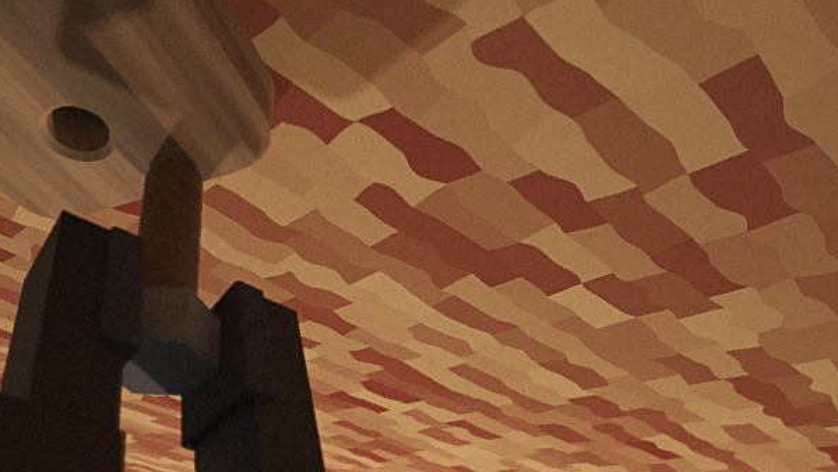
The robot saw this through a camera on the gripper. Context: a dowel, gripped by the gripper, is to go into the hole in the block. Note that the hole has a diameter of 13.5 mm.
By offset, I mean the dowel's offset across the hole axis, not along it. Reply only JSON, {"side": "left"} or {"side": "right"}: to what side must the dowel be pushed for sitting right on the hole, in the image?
{"side": "left"}
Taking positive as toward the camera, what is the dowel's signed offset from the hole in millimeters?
-5.4 mm
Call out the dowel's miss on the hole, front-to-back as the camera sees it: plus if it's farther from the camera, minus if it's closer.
+5.4 mm
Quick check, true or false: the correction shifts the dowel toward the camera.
True
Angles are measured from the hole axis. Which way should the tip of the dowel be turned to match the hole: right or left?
Right
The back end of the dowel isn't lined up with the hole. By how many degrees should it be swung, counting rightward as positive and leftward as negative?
-1.9°
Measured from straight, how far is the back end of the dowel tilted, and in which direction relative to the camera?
10.8°, toward the camera
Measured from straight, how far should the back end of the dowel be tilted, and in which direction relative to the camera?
10.8°, away from the camera
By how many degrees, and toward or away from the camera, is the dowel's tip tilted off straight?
10.8 degrees, away from the camera.
